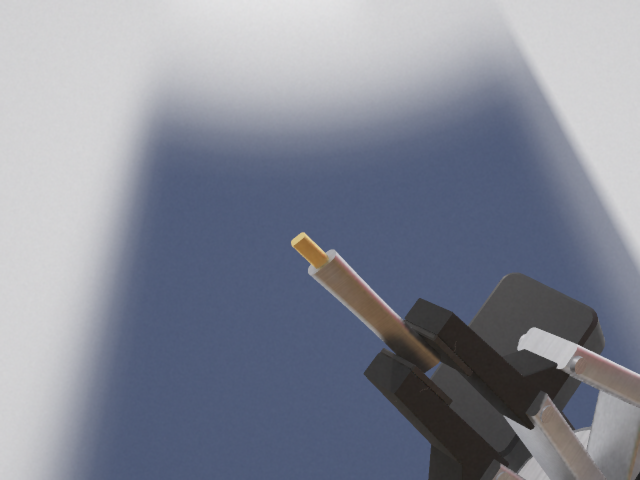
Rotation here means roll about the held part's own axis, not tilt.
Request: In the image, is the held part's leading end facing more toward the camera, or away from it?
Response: Toward
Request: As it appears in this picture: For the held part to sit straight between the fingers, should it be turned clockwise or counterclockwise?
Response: Counterclockwise
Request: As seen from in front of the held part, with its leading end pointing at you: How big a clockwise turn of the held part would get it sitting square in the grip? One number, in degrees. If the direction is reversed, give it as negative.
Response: -26.7
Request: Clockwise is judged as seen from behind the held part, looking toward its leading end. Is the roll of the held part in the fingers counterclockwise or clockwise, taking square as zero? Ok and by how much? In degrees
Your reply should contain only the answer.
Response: Counterclockwise, 26.7 deg
